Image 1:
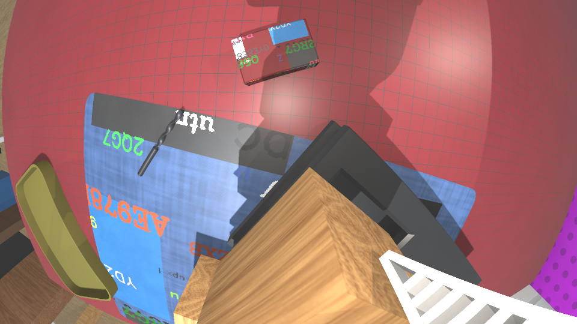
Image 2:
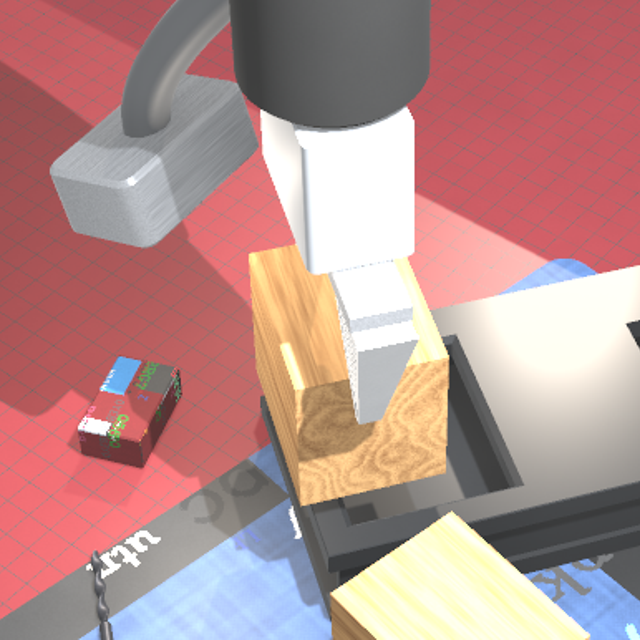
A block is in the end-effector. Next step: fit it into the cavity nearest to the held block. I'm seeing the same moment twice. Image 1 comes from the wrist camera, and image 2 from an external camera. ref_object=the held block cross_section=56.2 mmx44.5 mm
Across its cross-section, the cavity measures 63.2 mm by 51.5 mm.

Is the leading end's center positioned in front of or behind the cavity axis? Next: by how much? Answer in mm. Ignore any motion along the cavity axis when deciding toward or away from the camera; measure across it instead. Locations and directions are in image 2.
5.5 mm in front
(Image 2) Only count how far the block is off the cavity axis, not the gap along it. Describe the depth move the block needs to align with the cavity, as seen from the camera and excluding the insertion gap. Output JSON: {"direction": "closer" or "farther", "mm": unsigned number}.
{"direction": "farther", "mm": 5.5}
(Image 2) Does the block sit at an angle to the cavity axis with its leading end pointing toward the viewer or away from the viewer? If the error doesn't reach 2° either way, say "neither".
neither
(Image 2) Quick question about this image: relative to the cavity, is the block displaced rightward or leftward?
It's displaced leftward.
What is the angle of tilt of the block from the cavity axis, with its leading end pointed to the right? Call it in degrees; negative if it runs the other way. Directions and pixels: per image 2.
0
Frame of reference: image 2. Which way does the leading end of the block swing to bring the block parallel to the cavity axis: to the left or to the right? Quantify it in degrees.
0°
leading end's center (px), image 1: [302, 253]
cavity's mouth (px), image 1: [331, 257]
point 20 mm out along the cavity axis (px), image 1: [340, 288]
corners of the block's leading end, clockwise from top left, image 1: [309, 166], [388, 233], [297, 305], [218, 262]
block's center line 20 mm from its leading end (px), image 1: [306, 291]
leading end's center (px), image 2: [348, 420]
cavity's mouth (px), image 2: [404, 426]
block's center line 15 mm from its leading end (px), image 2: [347, 387]
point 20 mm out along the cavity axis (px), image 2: [404, 381]
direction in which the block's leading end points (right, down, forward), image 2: [-0.01, 0.74, 0.68]
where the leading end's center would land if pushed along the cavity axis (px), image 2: [349, 440]
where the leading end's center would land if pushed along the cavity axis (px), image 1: [301, 239]
